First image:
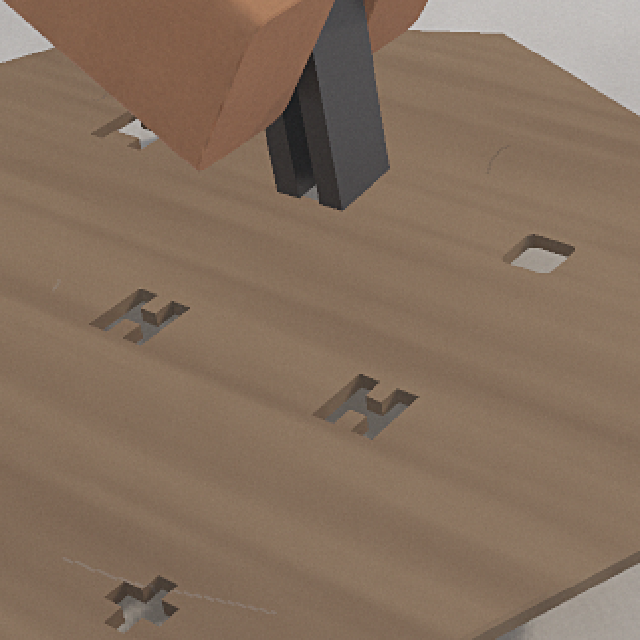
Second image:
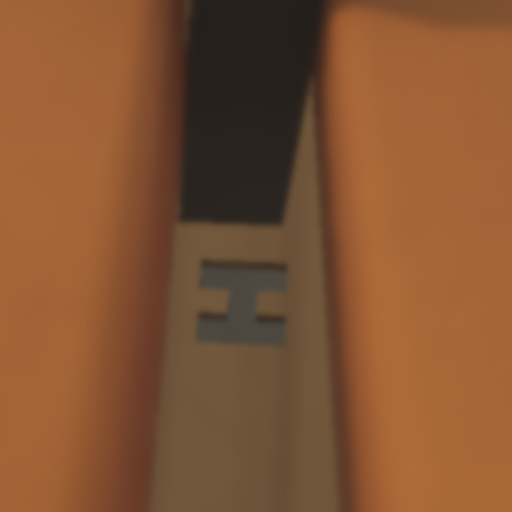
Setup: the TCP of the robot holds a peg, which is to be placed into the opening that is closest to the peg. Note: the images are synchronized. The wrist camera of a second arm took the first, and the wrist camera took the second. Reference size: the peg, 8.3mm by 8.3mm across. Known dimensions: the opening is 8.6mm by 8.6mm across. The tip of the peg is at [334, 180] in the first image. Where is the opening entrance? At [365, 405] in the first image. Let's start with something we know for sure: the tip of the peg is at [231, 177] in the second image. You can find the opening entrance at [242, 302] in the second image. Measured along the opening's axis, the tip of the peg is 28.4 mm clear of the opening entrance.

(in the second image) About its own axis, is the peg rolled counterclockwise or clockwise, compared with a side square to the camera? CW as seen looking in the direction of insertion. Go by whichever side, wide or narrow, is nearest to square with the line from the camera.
counterclockwise
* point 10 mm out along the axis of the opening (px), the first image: [355, 333]
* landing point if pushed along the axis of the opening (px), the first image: [363, 398]

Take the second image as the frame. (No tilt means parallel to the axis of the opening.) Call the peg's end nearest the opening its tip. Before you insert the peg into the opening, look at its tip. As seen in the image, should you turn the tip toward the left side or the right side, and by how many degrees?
The right side, 3 degrees

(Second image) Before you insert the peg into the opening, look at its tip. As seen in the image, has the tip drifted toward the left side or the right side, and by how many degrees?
The left side, 3 degrees

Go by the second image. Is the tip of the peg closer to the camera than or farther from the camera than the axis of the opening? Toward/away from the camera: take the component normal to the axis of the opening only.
closer

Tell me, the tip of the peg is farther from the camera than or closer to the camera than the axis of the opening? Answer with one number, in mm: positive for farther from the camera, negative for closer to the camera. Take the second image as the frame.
-1.0
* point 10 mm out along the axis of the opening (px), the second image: [242, 259]
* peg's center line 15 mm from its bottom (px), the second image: [242, 84]
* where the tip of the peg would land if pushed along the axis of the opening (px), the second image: [232, 311]
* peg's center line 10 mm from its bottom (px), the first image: [318, 97]

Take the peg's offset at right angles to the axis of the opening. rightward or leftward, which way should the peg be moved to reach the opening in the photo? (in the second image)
rightward

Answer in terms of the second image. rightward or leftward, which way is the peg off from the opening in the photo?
leftward
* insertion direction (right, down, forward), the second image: [0.01, 0.56, 0.83]
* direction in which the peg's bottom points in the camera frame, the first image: [0.10, 0.82, 0.57]

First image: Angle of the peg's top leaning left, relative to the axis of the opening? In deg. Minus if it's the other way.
2

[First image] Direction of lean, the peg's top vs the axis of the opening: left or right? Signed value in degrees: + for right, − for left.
-2
